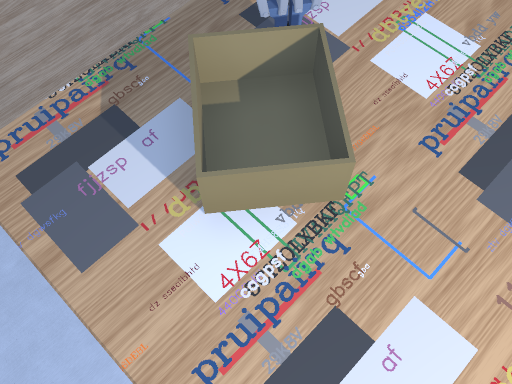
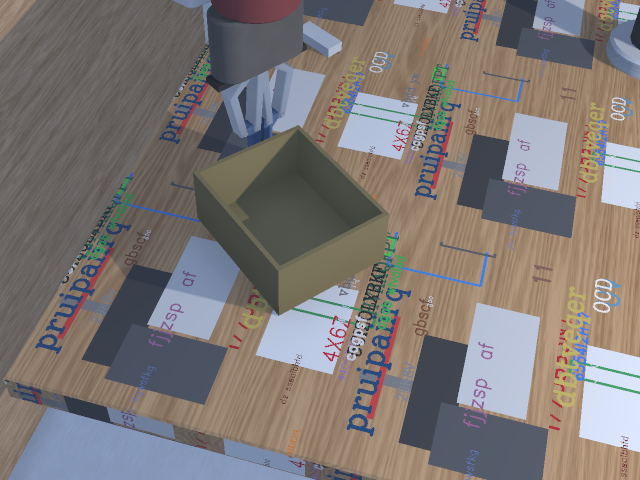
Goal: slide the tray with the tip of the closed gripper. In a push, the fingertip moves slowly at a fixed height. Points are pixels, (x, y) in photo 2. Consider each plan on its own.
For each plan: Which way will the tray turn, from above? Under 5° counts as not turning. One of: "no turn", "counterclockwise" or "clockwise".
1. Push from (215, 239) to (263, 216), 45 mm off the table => no turn
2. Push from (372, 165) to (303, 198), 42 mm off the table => no turn
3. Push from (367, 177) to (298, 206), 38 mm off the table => no turn
